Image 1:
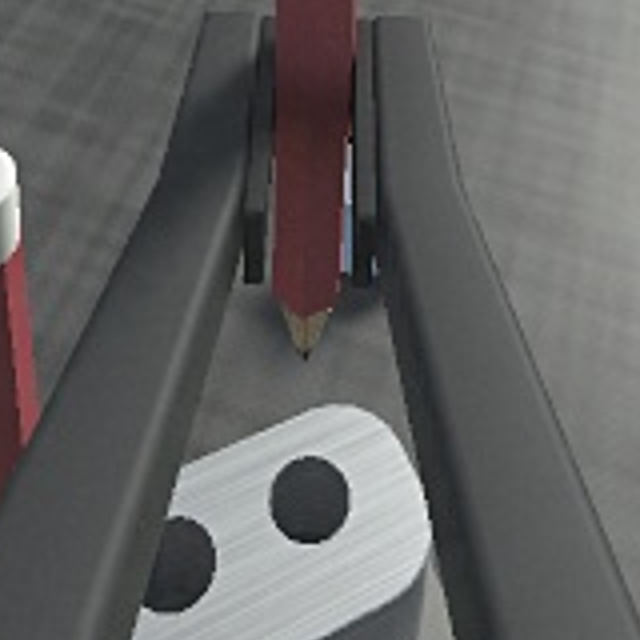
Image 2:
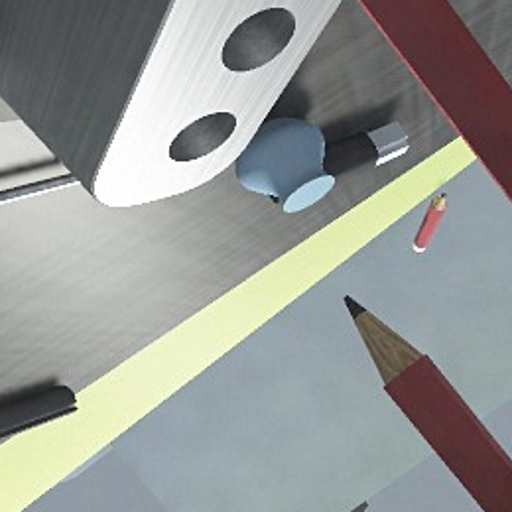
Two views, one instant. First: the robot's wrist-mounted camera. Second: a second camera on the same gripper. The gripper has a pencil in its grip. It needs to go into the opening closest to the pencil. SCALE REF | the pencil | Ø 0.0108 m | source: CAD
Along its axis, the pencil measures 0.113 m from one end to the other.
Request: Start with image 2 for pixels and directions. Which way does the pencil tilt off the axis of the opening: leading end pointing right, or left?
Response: right
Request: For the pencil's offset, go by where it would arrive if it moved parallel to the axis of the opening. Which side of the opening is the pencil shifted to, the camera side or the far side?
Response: The camera side, 3 mm.
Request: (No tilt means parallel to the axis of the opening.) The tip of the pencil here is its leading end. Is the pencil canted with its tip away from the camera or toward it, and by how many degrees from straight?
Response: Tip away from the camera, 4°
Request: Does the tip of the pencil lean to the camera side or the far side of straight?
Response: It leans to the far side, by 4°.
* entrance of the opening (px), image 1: (309, 499)
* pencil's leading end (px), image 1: (304, 357)
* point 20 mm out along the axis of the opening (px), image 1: (313, 418)
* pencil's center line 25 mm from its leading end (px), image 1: (308, 250)
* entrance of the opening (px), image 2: (203, 137)
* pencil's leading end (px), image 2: (345, 296)
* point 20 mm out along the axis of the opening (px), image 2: (279, 226)
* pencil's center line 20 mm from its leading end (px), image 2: (412, 379)
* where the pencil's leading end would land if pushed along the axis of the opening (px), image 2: (201, 128)
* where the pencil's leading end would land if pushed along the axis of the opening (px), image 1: (298, 516)
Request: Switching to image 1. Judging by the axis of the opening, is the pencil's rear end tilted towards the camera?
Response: yes
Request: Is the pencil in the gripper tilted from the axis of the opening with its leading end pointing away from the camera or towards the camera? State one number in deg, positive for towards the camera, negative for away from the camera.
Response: -5
